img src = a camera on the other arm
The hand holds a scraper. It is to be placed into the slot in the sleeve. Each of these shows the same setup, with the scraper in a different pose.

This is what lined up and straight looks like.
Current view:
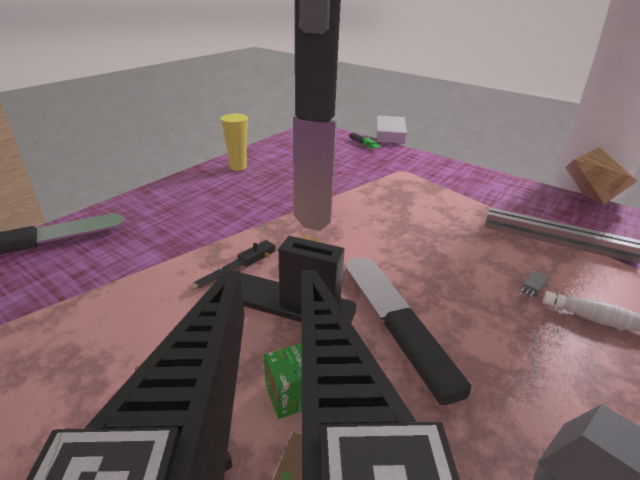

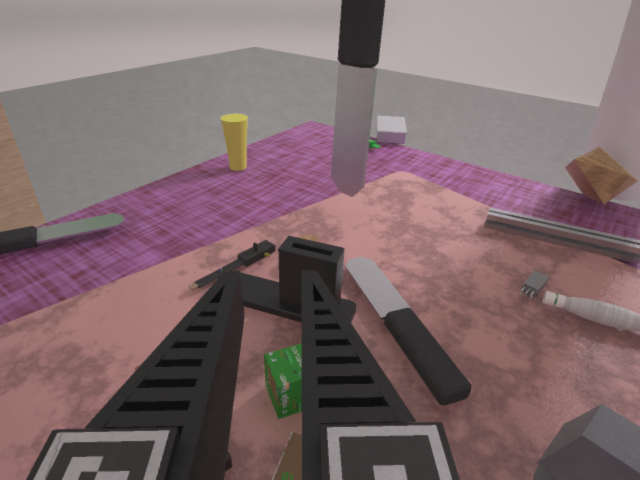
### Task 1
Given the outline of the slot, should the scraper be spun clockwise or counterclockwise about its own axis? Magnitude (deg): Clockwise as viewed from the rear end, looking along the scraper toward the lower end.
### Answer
Counterclockwise, 27°
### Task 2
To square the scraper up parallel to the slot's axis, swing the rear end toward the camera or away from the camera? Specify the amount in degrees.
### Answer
Toward, 4°
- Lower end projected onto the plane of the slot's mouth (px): (341, 253)
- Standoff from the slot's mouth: 43.4 mm

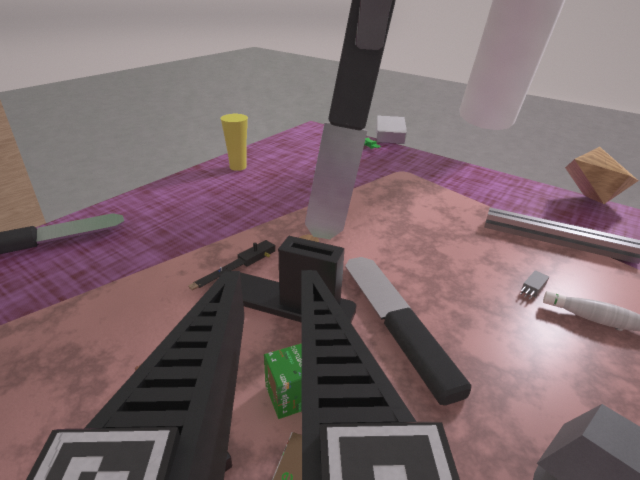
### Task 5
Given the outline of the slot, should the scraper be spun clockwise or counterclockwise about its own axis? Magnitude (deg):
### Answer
Clockwise, 20°
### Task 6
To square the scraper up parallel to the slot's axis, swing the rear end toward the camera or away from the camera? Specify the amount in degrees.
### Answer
Toward, 8°
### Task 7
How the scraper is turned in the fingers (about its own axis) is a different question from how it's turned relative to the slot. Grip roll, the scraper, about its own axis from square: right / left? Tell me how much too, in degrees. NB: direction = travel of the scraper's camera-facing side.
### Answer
Left, 2°
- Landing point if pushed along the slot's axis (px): (321, 251)
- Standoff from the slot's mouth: 10.8 mm

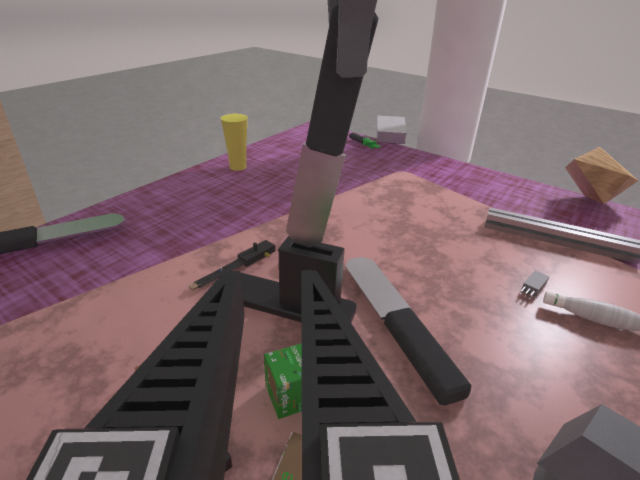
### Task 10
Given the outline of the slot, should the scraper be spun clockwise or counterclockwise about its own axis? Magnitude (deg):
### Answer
Clockwise, 8°
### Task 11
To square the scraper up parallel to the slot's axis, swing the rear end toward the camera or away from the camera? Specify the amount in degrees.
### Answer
Away, 7°
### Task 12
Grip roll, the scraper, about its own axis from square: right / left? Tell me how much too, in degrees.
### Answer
Left, 20°
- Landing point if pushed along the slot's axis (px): (302, 246)
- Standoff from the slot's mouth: 1.2 mm
